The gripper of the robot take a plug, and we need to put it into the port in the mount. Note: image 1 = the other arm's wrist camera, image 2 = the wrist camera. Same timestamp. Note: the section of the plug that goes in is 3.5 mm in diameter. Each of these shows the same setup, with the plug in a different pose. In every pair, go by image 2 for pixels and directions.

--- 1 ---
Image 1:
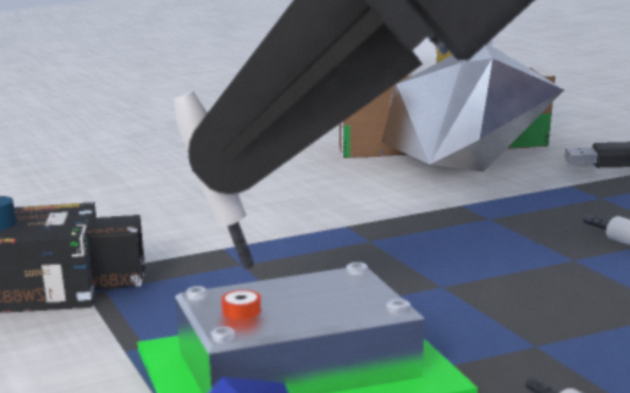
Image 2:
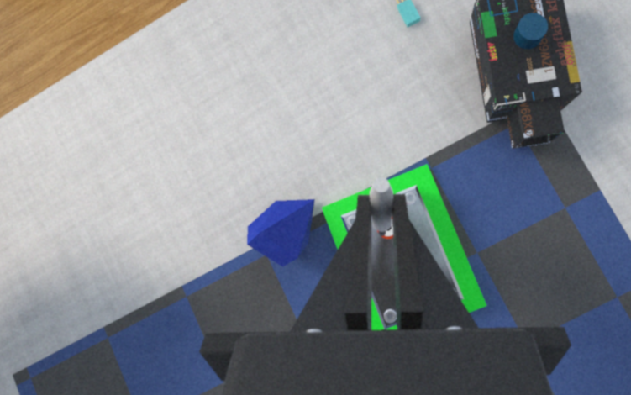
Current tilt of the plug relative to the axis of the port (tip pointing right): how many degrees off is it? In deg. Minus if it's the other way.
-4

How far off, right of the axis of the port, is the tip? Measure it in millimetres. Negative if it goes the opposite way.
-2

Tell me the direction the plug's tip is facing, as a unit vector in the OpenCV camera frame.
[0.01, 0.40, 0.92]

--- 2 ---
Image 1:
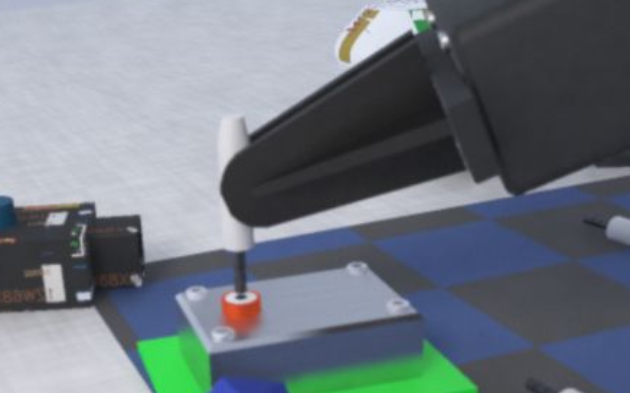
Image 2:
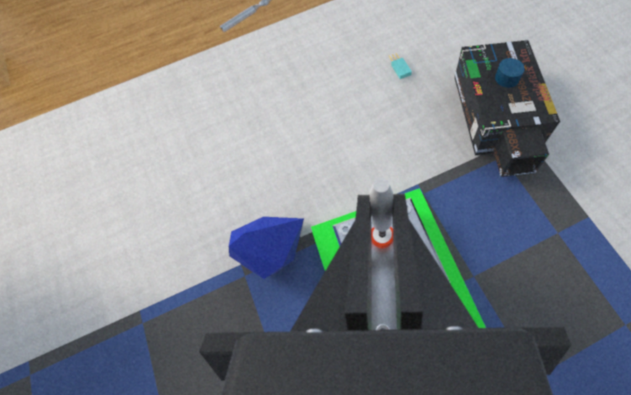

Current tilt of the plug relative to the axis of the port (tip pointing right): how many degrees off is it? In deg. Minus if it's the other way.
0

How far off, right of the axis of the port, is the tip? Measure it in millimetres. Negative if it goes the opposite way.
0

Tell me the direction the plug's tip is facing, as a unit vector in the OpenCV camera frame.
[0.01, 0.40, 0.92]

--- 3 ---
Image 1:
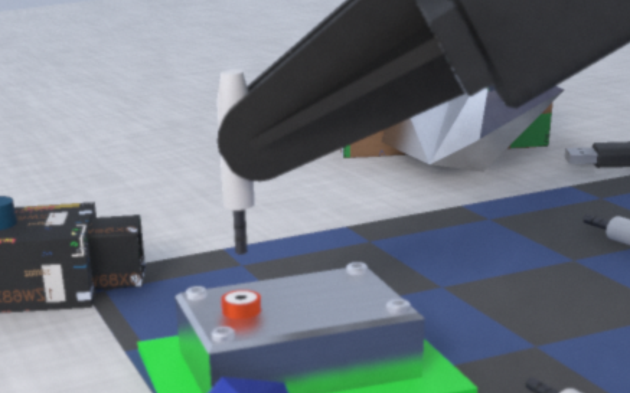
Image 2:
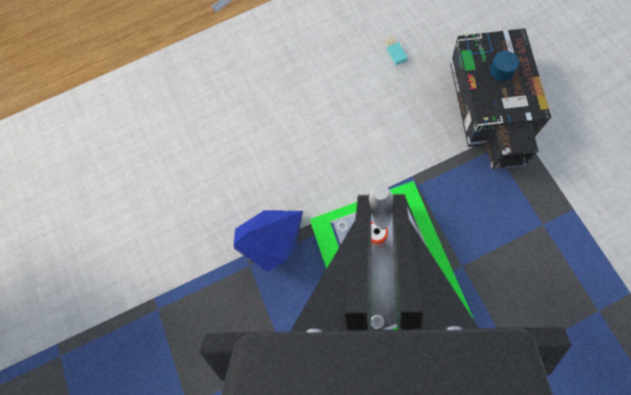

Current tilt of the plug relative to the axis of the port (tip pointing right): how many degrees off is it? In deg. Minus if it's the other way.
1

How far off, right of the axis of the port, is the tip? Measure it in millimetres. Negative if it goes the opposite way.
3

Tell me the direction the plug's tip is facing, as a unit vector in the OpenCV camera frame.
[0.02, 0.29, 0.96]
